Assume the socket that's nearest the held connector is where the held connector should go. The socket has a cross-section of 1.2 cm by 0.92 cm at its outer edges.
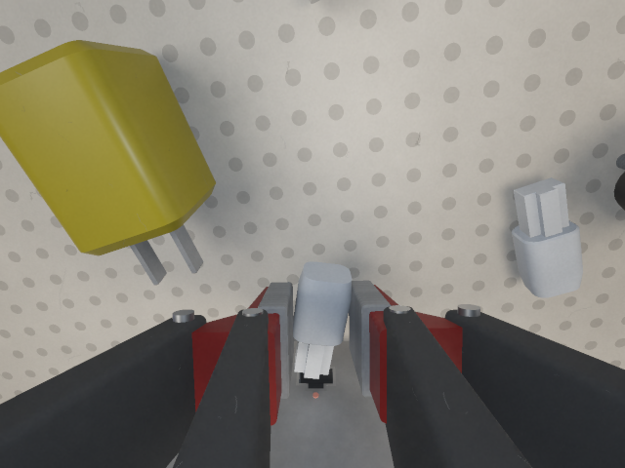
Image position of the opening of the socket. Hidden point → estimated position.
[316, 375]
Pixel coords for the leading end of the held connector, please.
[311, 366]
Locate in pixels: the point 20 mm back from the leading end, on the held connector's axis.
[319, 319]
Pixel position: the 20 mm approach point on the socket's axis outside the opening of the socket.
[315, 331]
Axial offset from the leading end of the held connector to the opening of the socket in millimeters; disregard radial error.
5 mm
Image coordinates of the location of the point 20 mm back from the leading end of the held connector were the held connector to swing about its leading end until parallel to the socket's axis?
[310, 320]
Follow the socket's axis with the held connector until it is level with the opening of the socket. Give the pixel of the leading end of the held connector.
[311, 378]
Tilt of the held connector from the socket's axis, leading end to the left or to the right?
Left
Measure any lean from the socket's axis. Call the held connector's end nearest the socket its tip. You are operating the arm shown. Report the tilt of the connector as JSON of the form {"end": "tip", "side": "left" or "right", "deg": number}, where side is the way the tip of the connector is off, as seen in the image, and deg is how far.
{"end": "tip", "side": "left", "deg": 9}
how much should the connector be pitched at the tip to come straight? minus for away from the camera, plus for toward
-3°
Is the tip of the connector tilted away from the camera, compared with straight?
No
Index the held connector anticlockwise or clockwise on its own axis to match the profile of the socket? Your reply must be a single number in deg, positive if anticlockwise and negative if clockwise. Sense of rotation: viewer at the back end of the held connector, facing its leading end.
-2
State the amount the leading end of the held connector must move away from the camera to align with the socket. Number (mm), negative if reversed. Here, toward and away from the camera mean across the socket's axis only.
1
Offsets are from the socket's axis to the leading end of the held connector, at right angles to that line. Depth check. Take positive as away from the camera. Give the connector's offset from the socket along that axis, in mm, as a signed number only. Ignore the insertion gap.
-1
